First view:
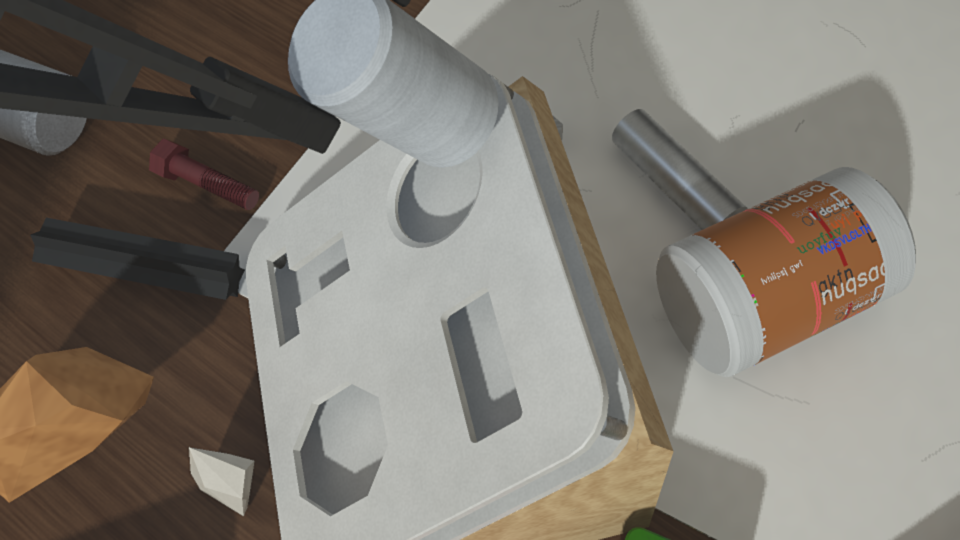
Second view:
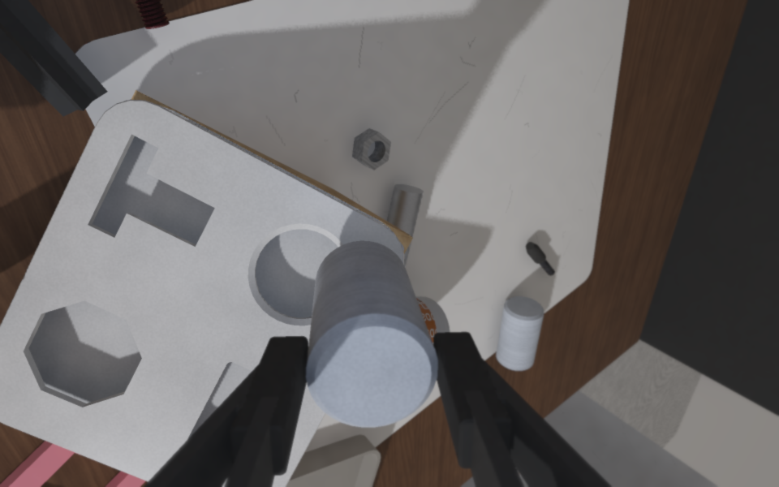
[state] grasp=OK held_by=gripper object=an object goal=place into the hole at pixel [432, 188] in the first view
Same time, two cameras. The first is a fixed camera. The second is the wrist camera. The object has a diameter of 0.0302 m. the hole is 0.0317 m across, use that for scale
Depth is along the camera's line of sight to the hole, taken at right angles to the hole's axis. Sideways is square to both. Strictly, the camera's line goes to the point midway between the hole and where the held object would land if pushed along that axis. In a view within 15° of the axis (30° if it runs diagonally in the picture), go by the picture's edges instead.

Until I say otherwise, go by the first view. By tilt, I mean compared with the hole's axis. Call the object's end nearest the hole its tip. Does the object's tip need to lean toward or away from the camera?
It needs to lean toward the camera.
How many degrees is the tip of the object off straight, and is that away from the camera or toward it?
11°, away from the camera
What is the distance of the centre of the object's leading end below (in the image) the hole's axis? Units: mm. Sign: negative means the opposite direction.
-20
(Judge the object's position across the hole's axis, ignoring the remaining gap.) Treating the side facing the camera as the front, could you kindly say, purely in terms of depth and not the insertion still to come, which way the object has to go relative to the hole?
Toward the back
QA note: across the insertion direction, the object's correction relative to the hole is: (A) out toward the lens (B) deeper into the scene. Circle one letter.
B
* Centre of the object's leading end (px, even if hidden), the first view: (453, 116)
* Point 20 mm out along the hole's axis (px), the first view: (384, 162)
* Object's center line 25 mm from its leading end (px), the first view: (402, 84)
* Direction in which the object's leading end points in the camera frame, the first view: [0.50, 0.20, 0.84]
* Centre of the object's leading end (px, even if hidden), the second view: (361, 282)
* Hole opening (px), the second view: (301, 275)
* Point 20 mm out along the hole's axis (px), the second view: (296, 289)
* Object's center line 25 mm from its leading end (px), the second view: (366, 318)
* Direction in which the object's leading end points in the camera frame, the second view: [-0.10, -0.33, 0.94]
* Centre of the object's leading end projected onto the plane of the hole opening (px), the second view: (360, 276)
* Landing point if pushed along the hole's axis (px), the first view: (473, 129)
